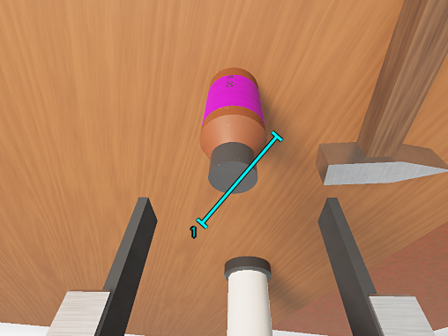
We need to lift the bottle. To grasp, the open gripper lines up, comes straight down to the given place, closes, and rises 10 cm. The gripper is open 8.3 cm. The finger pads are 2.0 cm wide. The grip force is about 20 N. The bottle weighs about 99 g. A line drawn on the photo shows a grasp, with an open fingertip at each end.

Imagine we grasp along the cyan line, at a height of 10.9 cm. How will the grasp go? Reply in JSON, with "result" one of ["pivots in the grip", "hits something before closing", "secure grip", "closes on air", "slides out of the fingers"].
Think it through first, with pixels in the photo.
Open fingertips: (201, 223) and (277, 136)
Way in: clear.
Between the pads: nothing. They close 0.6 cm short of it.
Answer: {"result": "closes on air"}
